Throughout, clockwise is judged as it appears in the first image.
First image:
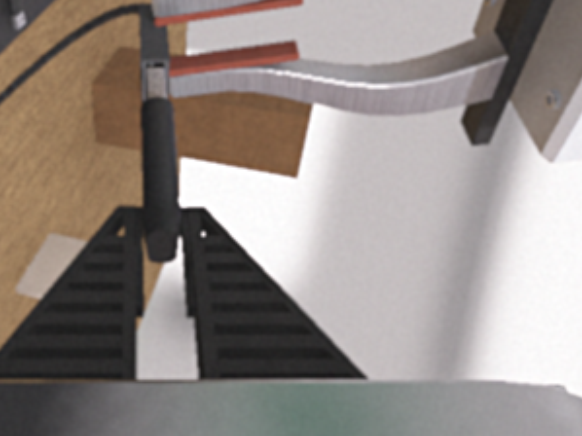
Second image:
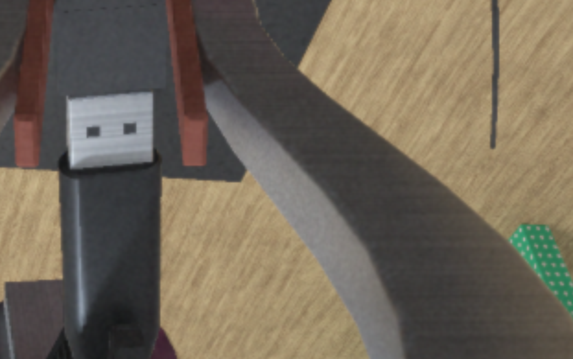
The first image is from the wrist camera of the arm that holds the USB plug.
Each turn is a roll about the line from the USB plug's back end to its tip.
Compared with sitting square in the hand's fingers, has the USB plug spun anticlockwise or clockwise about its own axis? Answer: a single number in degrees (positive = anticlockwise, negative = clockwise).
2

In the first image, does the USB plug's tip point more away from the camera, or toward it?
away
